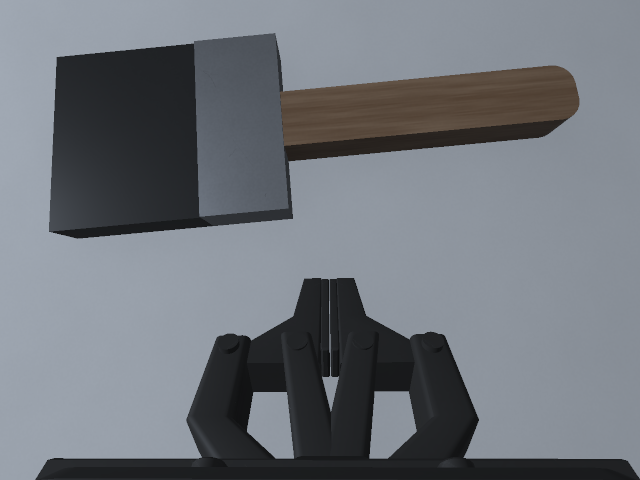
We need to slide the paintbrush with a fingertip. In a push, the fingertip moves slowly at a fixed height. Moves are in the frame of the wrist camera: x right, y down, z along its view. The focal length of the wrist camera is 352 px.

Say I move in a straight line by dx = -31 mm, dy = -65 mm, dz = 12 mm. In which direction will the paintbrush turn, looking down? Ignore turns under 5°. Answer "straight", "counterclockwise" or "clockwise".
clockwise

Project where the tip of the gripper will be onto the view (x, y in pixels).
(232, 87)

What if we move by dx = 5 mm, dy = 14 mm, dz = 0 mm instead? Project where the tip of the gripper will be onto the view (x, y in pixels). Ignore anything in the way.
(346, 340)
